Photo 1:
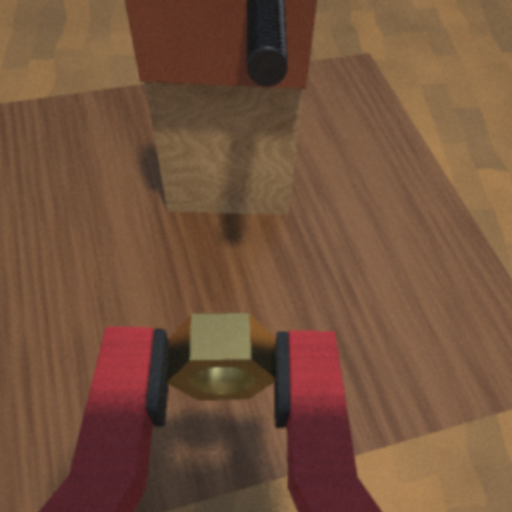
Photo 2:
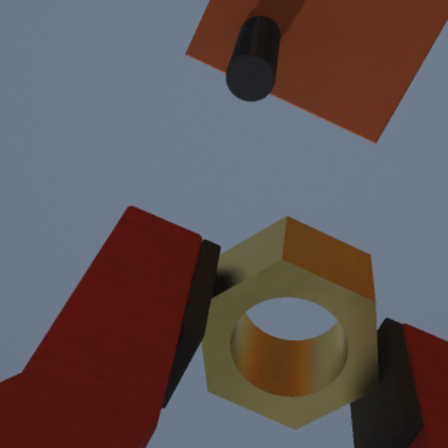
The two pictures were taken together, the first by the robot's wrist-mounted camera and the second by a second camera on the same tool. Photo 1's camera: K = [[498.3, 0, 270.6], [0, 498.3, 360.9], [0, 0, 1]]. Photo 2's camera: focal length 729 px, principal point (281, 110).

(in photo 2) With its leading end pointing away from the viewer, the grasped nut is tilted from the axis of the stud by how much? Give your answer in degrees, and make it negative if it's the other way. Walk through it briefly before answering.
Leading end at (293, 295)
10 mm back along its center line: (289, 347)
If it were straight, that would be at (292, 348)
The difference has a component of 1.0 px toward the viewer
At about 7.57 px/mm, that's 1.0 / 7.57 = 0.1 mm
Its back end leans asin(0.1 / 10) = 1° that way, so its leading end points away from the viewer
Final answer: +1
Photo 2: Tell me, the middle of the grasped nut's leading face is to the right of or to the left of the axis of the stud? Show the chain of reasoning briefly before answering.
Leading end at (293, 295), stud at (250, 78)
Gap along the axis ≈ 85.0 mm
Pushed straight on, it lands at (297, 83)
Its miss has a component of 47.8 px to the right
Scale that way ≈ 4.31 px/mm
Offset = 47.8 / 4.31 = 11.1 mm
Final answer: Right
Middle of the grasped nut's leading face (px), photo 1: (221, 337)
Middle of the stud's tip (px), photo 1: (267, 68)
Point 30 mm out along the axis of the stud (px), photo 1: (268, 142)
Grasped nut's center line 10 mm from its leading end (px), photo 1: (222, 380)
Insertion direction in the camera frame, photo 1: [-0.02, -0.89, 0.45]
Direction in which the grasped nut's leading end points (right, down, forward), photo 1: [-0.05, -0.89, 0.45]
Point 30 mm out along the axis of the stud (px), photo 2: (239, 125)
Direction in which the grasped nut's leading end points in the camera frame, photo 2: [0.06, -0.32, 0.94]
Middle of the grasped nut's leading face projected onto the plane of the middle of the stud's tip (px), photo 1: (230, 79)
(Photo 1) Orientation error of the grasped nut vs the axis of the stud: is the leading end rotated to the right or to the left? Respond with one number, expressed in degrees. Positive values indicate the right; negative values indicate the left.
-2
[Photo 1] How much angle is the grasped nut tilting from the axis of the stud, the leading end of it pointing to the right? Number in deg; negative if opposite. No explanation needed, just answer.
-2
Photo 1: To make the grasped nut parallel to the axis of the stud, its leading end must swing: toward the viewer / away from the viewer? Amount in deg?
0°
